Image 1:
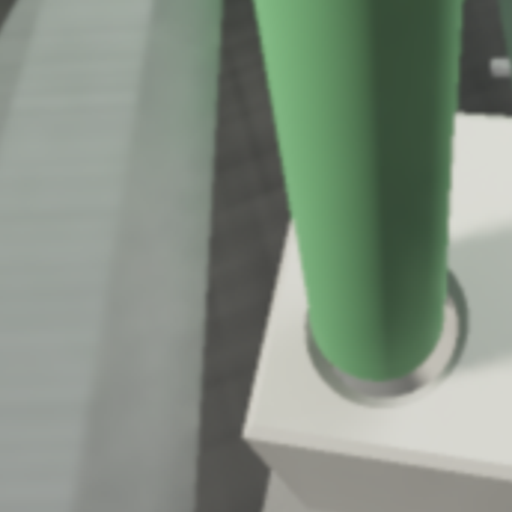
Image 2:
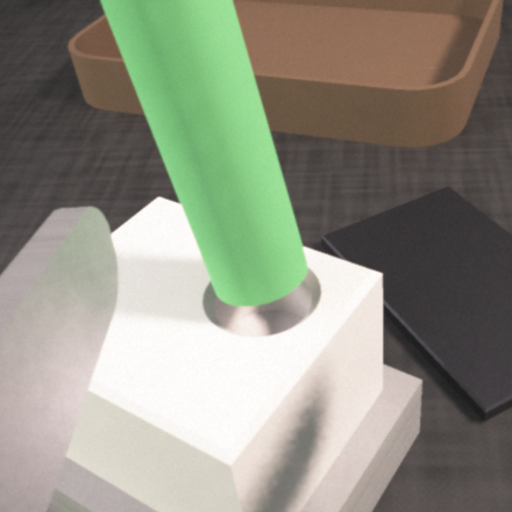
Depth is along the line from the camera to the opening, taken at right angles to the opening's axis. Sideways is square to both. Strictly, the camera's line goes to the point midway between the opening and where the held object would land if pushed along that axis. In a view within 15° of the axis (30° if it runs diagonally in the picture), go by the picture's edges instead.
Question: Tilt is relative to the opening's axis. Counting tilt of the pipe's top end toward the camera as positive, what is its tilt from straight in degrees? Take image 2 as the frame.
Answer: -7°
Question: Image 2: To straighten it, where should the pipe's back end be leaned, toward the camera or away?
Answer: It should be leaned toward the camera.
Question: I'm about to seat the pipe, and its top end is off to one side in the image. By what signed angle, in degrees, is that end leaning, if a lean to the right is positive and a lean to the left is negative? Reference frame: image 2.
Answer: -8°
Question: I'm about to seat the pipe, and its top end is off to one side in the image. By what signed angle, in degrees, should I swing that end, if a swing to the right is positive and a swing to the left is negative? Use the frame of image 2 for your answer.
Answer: 8°
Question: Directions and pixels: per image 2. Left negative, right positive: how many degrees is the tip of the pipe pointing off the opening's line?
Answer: 8°
